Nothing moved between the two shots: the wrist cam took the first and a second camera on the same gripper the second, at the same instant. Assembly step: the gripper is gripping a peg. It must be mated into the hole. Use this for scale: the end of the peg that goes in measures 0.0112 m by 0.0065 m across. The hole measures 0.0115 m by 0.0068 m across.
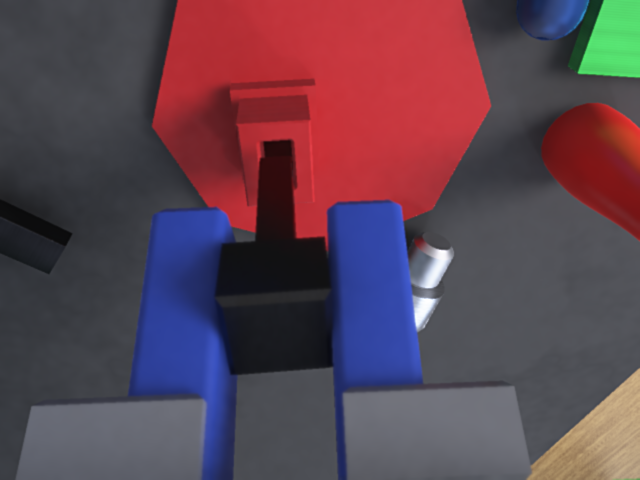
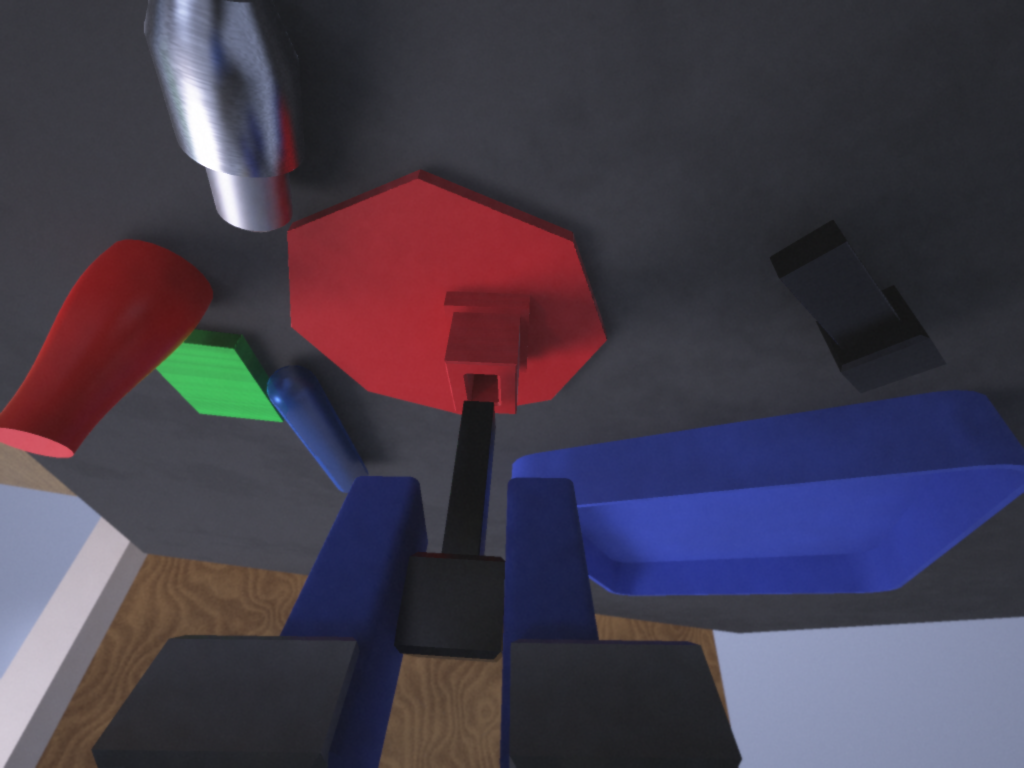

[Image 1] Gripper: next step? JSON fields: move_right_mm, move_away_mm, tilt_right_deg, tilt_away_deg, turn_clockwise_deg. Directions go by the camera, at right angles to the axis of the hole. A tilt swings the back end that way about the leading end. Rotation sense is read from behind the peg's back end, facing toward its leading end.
{"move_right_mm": 0.0, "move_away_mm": 0.0, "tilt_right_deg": 0, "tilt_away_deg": 0, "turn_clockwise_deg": 0}
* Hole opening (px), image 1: (277, 166)
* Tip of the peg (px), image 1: (277, 180)
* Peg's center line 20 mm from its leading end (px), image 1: (277, 236)
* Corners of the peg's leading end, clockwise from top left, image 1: (259, 157), (291, 155), (294, 202), (264, 204)
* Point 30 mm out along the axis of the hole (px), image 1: (277, 248)
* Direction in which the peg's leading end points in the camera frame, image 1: [-0.07, -0.59, 0.81]
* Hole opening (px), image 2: (483, 390)
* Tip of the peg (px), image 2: (480, 415)
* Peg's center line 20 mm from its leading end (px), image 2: (470, 504)
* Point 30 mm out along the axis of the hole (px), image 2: (467, 522)
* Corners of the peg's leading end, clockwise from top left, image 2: (463, 400), (494, 401), (495, 428), (468, 426)
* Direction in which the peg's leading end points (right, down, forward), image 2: [0.06, -0.82, 0.57]
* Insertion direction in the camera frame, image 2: [0.06, -0.82, 0.57]
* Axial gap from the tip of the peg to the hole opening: 6.5 mm
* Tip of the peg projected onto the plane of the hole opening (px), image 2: (483, 390)
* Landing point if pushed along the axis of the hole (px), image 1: (277, 166)
